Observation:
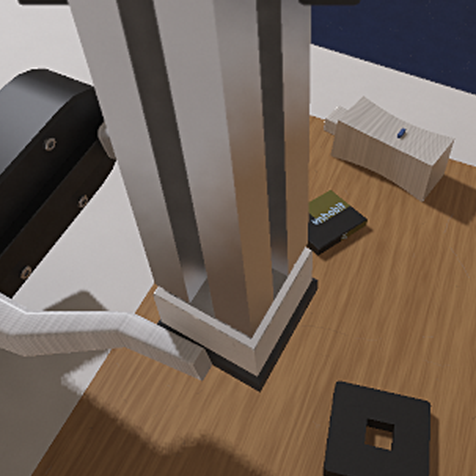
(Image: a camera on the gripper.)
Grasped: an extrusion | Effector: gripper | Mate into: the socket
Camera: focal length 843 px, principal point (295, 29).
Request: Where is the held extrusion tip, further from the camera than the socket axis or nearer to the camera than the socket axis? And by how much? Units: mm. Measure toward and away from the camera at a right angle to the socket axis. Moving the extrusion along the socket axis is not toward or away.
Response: Nearer, 10 mm
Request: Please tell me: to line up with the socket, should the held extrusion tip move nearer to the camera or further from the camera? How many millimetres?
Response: Further, 10 mm
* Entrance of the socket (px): (234, 271)
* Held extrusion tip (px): (232, 263)
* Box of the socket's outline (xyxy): [163, 210, 301, 339]
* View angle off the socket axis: 25.4 degrees
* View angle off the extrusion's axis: 25.8 degrees
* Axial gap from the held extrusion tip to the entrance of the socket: 27 mm
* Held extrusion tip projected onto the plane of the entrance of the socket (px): (238, 304)
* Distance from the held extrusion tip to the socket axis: 10 mm
